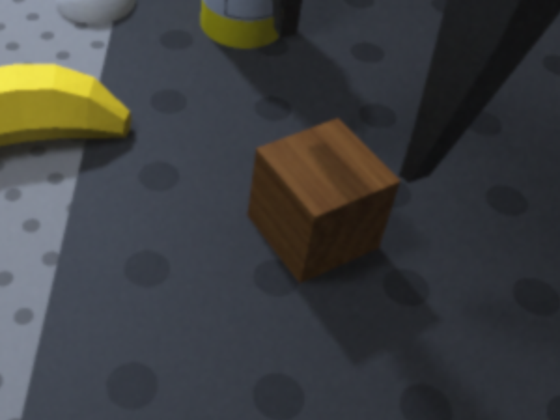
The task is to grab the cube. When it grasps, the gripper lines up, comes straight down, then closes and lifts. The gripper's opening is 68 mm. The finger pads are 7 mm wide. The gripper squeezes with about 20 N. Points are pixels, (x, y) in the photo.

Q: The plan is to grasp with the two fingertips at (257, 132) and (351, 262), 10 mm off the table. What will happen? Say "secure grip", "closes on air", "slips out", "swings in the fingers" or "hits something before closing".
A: secure grip
